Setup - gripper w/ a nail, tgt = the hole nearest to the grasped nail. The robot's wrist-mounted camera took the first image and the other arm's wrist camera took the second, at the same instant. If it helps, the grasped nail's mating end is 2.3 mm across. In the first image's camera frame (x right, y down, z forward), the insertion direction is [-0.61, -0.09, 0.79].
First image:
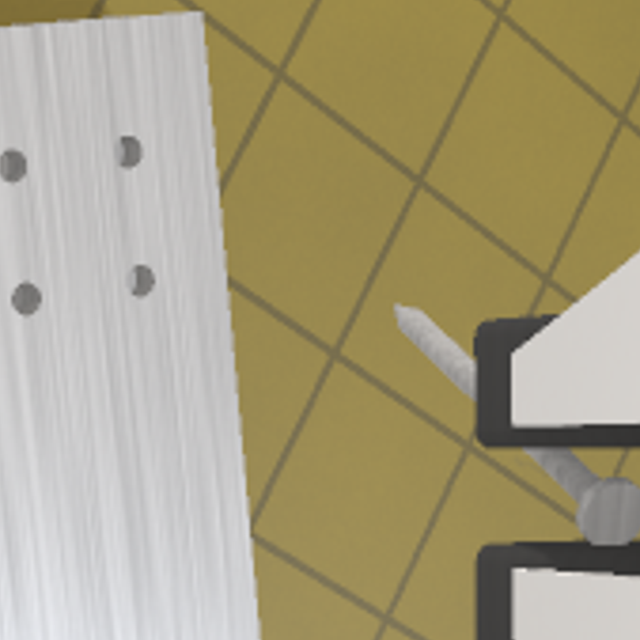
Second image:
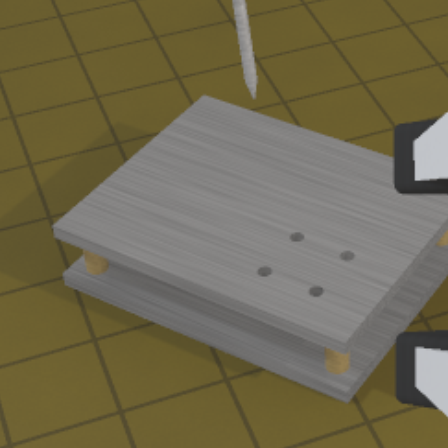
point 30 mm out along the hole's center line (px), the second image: (254, 155)
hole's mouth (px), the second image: (264, 271)
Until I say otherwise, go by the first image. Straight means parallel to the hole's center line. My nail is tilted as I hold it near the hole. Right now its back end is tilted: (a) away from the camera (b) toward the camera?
b
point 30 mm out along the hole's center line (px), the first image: (319, 298)
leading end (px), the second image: (253, 98)
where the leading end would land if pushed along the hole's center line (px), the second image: (268, 268)
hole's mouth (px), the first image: (140, 281)
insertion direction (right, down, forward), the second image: [0.02, 0.77, 0.64]
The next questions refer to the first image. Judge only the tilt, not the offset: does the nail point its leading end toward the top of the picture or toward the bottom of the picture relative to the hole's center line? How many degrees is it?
up, 18.6°
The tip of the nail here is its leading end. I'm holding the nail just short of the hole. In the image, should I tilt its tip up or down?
Down
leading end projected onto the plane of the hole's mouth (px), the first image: (130, 280)
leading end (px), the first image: (395, 306)
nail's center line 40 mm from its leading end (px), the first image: (612, 512)
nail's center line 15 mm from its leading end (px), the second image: (241, 19)
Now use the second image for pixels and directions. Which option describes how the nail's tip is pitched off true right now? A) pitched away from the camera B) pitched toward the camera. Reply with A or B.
B
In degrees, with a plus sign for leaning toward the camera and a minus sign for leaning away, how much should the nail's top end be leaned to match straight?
+21.4°
